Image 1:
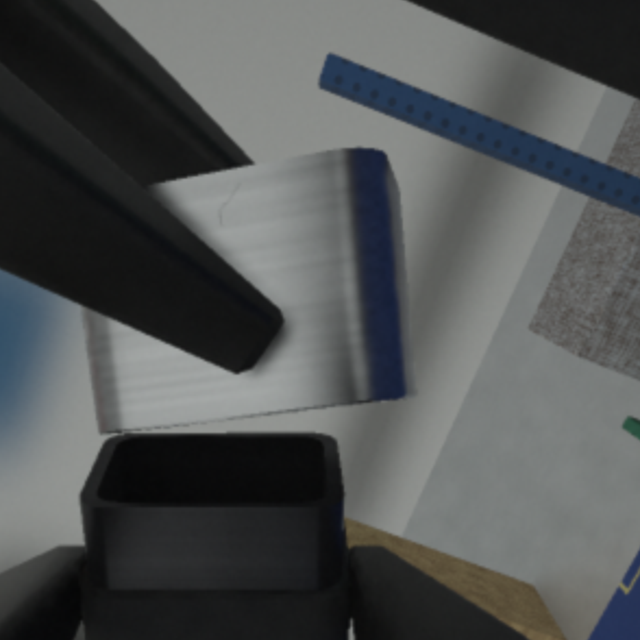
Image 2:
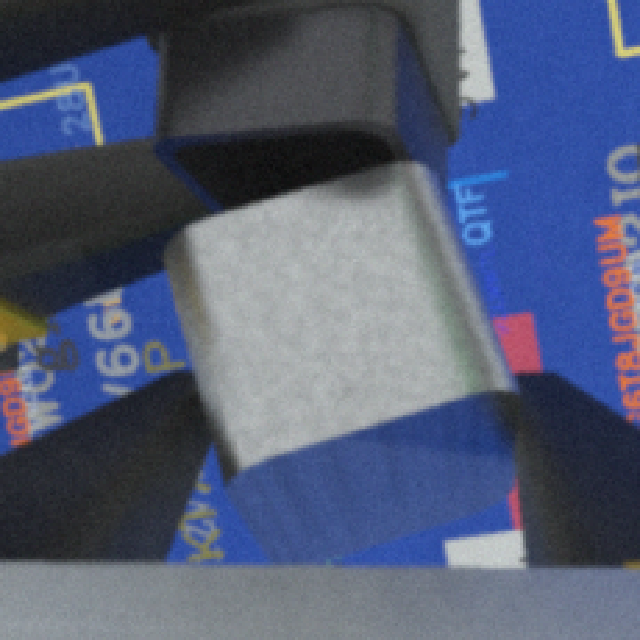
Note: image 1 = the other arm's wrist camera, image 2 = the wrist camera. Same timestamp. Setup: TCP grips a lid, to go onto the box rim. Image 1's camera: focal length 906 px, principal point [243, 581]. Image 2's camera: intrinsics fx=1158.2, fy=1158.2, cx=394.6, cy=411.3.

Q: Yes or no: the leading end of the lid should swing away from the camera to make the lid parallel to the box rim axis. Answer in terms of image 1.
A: Yes

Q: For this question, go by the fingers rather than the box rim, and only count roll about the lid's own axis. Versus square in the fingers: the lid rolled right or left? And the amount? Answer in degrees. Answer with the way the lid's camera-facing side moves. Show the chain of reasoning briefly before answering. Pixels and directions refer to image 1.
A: Across its leading end, its midline runs from [128, 431] to [412, 397]
Square in the fingers, that would run from [129, 431] to [412, 397]
So it's rolled about 2° right
So: Right, 2°

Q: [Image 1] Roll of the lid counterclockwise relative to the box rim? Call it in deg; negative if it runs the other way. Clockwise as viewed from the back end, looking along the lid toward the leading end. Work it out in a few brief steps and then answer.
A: Across its leading end, its midline runs from [128, 431] to [412, 397]
Matched to the box rim, that would run from [120, 432] to [411, 397]
So it's rolled about 11° clockwise
So: -11

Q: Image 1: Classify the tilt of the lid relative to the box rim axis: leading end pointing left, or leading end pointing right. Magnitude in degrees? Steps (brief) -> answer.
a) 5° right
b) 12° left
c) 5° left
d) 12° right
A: Leading end at [264, 415]
20 mm back along its center line: [246, 260]
If it were straight, that would be at [263, 259]
The difference has a component of 15.2 px left
At about 7.93 px/mm, that's 15.2 / 7.93 = 1.9 mm
Its back end leans asin(1.9 / 20) = 5° that way, so its leading end points right
So: a

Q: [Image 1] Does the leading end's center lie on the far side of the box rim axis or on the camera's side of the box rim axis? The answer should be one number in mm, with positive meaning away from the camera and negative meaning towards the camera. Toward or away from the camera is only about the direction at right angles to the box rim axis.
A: -1.6

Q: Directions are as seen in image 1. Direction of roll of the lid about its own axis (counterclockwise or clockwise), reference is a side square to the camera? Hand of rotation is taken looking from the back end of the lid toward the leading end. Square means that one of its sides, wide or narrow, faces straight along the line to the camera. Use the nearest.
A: Clockwise
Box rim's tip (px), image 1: [215, 466]
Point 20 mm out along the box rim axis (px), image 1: [210, 322]
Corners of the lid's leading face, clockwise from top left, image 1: [82, 436], [403, 398], [419, 397], [164, 428]
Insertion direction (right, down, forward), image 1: [0.02, 0.86, 0.51]
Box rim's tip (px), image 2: [312, 195]
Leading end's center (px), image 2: [317, 281]
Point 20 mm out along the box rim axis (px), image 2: [308, 366]
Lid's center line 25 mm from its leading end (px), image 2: [379, 472]
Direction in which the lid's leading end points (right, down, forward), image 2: [-0.30, -0.88, 0.37]
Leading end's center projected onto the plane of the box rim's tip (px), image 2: [319, 218]
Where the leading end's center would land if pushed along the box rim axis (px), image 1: [264, 470]
